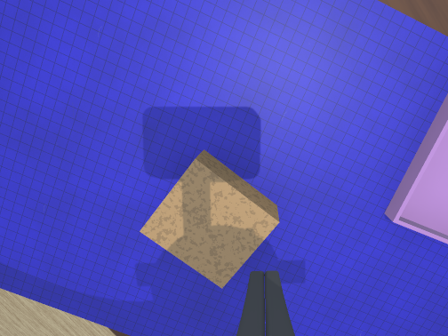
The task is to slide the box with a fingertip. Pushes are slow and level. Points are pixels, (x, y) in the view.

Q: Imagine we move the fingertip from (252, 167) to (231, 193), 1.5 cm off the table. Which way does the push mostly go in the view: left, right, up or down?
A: down

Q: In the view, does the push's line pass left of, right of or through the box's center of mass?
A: Through it

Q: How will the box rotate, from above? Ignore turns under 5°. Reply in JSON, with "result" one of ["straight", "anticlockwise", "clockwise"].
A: {"result": "straight"}
